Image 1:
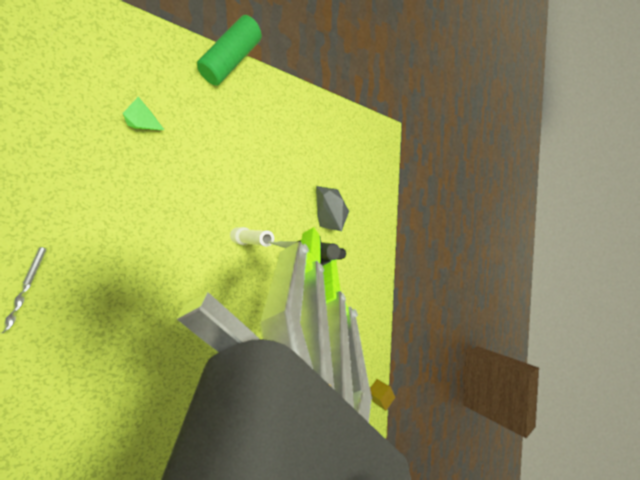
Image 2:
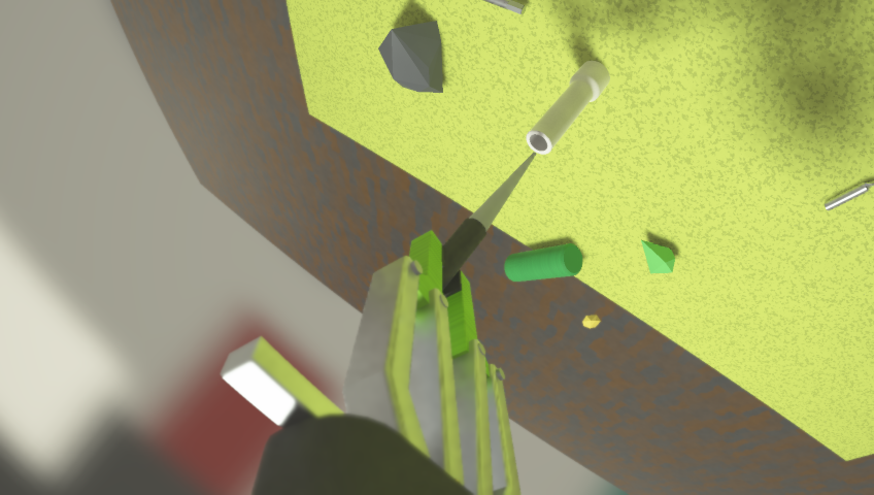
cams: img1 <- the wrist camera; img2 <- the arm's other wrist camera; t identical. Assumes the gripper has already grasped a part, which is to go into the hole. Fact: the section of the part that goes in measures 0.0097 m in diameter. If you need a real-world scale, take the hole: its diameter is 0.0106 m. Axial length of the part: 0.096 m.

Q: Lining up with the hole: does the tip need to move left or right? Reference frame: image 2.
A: left

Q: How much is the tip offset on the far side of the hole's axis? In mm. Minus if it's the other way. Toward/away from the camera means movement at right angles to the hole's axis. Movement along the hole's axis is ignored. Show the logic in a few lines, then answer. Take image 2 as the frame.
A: Image 2: tip at [534, 153], hole at [538, 142]
Image 1: tip at [269, 242], hole at [267, 238]
Let g be the gap along the axis, d the offset away from image 2's camera, and s the offset to the right in image 2
s ≈ 2.0 mm
In image 2 it looks 5.3 mm out along the axis: 0.73 g + 0.68 d = 5.3
In image 1 it looks 3.2 mm across the axis (down is positive): -0.98 d - 0.18 s = 3.2
Solving: g = 10.6 mm, d = -3.6 mm
=> -3.6

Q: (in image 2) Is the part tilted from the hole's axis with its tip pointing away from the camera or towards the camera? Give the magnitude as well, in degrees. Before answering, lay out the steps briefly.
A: Tip at [534, 153]
50 mm back along its center line: [480, 220]
If it were straight, that would be at [479, 220]
The difference has a component of 0.4 px towards the camera
At about 1.19 px/mm, that's 0.4 / 1.19 = 0.3 mm
Its tail end leans asin(0.3 / 50) = 0° that way
=> 0°

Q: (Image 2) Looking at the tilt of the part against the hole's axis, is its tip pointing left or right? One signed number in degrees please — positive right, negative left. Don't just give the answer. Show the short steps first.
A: Tip at [534, 153]
50 mm back along its center line: [480, 220]
If it were straight, that would be at [479, 220]
The difference has a component of 1.5 px right
At about 2.31 px/mm, that's 1.5 / 2.31 = 0.6 mm
Its tail end leans asin(0.6 / 50) = 1° that way, so its tip points left
=> -1
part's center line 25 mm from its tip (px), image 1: [282, 244]
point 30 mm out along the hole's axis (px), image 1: [282, 240]
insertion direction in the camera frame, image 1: [-0.60, -0.04, 0.80]
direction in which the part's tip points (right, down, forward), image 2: [0.57, -0.69, 0.44]
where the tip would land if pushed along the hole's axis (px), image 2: [544, 141]
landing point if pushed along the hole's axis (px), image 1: [264, 241]

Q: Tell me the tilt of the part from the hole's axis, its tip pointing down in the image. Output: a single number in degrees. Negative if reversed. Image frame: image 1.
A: 0
